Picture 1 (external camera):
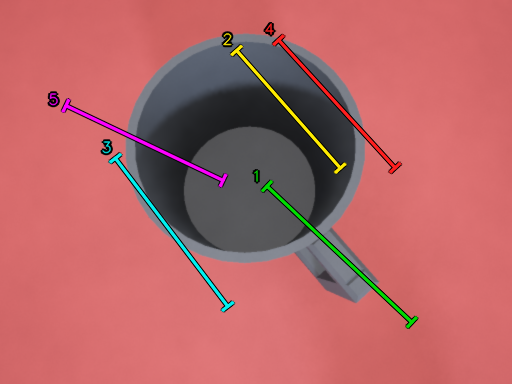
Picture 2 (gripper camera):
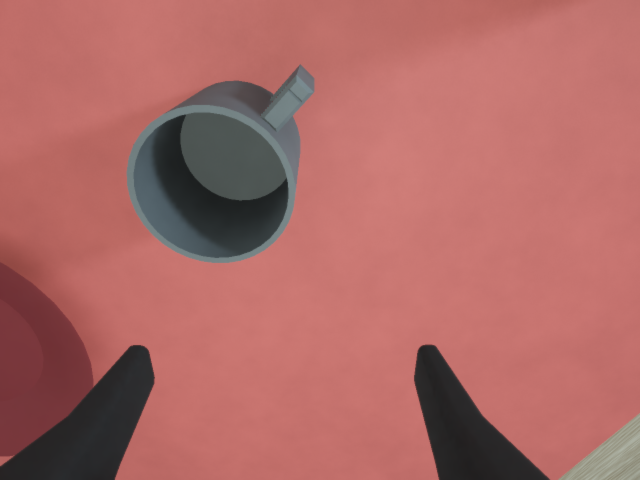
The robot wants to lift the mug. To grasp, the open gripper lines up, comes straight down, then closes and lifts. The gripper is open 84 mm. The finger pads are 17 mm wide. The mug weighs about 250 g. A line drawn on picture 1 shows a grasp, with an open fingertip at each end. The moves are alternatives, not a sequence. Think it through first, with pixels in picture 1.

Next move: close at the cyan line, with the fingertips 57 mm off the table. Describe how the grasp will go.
Open fingertips: (115, 158) and (227, 306)
Way in: clear.
The fingers overlap it by 34 mm from their tips.
They meet a corner or a slope.
That's too steep for friction to hold.
Answer: It slips out as the fingers close.

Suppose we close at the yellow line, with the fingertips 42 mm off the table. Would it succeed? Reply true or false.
Open fingertips: (236, 50) and (340, 168)
Way in: a finger hits the mug at (362, 141).
Answer: false
